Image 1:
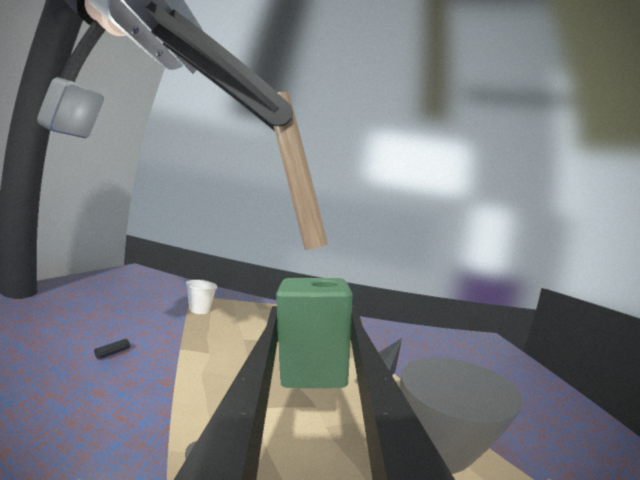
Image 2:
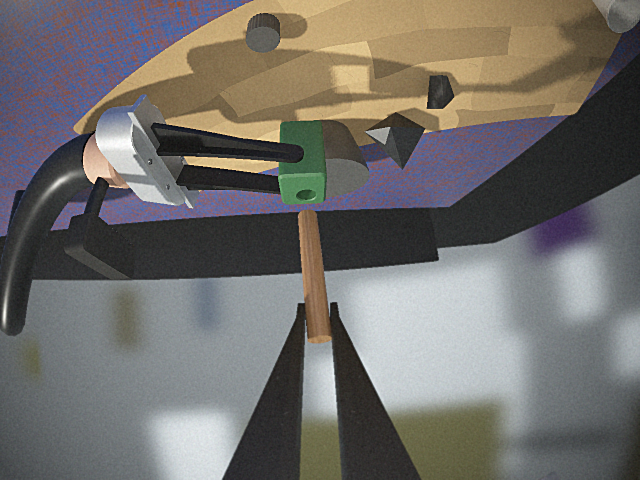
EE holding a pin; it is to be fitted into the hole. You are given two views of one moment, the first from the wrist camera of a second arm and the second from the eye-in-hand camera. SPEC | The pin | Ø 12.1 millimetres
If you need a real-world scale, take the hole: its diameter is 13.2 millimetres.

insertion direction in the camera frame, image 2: [-0.05, -0.90, 0.42]
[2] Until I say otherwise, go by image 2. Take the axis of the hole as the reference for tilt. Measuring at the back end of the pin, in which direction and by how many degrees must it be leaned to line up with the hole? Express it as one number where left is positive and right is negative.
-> +2.3°
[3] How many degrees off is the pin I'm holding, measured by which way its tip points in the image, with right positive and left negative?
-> -2.3°
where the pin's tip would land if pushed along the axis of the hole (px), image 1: x=316, y=283
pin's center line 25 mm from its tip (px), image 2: x=310, y=246
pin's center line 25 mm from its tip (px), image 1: x=304, y=198
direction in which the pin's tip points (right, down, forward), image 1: [0.24, 0.97, 0.04]
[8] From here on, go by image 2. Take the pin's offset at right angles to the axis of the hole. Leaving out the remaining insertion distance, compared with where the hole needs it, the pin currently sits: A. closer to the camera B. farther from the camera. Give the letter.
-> A
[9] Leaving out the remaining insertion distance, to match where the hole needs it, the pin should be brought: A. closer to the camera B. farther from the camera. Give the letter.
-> B
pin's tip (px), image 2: x=307, y=215
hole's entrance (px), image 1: x=325, y=283
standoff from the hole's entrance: 18.7 mm
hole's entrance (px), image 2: x=306, y=195
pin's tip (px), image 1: x=316, y=247
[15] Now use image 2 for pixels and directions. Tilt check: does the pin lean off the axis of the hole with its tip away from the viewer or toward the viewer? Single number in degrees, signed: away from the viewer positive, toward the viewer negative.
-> 14.2
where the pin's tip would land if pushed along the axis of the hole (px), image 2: x=306, y=192
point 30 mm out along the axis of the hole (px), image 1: x=325, y=224
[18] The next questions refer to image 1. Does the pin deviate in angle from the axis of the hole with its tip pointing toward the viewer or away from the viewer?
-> toward
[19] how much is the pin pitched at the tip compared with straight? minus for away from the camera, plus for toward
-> +2.0°
